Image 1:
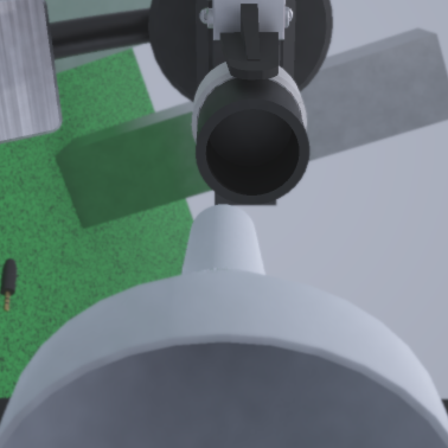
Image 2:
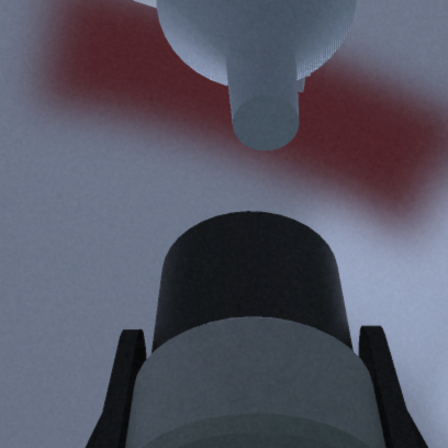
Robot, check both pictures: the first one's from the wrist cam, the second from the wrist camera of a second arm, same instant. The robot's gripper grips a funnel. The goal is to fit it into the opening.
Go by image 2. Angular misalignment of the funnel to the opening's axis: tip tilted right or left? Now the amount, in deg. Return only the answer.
0 degrees
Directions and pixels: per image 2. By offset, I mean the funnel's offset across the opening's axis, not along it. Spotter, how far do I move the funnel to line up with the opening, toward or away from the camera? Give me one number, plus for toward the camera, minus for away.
-6.6 mm
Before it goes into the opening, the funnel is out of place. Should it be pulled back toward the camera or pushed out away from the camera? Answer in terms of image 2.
Pushed out
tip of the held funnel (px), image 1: (222, 233)
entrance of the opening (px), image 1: (252, 153)
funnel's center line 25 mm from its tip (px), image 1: (223, 313)
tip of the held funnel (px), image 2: (265, 123)
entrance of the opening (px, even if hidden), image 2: (249, 278)
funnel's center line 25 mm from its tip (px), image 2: (260, 57)
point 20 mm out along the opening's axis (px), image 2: (247, 188)
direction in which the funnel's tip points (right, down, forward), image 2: [-0.01, 0.50, -0.87]
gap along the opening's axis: 29.7 mm
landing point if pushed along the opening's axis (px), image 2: (274, 243)
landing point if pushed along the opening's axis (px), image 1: (222, 168)
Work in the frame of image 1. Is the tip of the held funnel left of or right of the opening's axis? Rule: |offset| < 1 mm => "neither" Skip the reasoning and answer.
left
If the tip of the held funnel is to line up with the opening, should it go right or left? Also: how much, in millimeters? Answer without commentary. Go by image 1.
6.9 mm right
